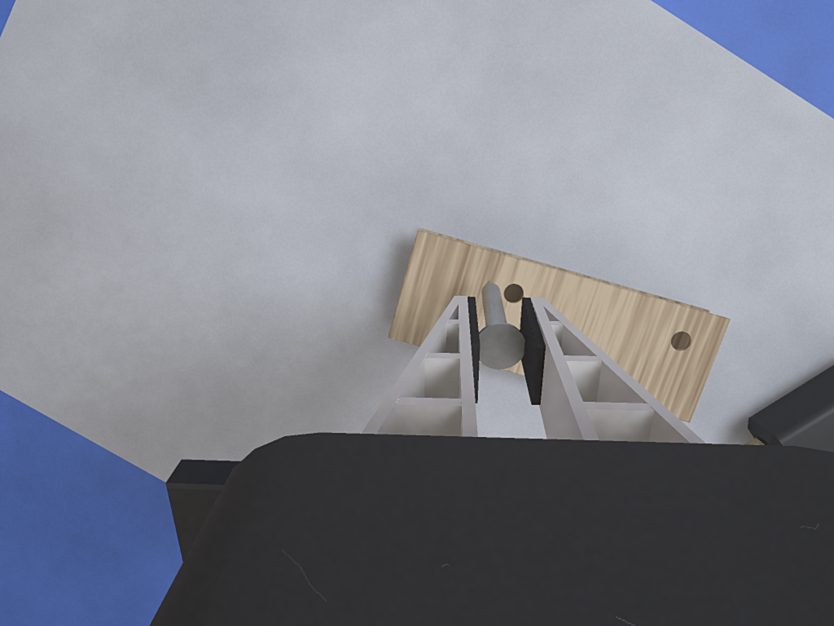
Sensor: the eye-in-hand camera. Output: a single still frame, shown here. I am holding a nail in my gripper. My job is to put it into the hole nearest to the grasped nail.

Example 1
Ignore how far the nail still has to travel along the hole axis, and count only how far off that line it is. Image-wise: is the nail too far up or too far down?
Too far up
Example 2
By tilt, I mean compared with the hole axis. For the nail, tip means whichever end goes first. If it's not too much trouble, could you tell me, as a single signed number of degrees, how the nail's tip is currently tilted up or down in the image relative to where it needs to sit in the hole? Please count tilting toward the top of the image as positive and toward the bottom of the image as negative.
+13°
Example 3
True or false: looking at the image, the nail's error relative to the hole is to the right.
False
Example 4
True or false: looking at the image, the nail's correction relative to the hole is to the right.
True
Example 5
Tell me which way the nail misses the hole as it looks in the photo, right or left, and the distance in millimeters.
Left, 9.1 millimeters
